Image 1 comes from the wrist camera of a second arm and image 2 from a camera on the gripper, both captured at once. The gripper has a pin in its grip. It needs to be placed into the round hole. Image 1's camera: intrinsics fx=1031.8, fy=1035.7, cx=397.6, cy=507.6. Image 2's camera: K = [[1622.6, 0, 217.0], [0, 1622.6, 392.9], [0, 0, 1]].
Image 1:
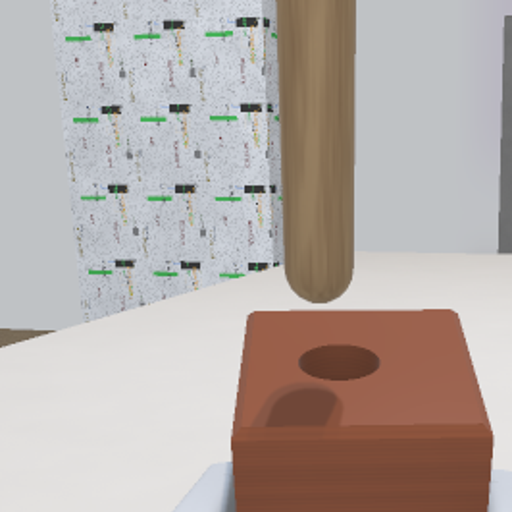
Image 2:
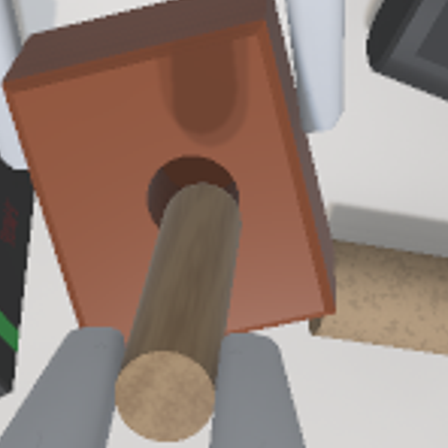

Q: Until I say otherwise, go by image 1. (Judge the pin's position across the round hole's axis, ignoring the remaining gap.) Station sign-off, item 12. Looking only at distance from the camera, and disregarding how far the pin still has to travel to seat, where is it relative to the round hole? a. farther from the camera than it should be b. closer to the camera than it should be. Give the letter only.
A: b
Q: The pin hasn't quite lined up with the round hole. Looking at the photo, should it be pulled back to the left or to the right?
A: It should be pulled back to the right.
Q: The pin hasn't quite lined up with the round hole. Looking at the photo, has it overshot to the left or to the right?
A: It has overshot to the left.
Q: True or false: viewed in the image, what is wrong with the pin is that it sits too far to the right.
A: False
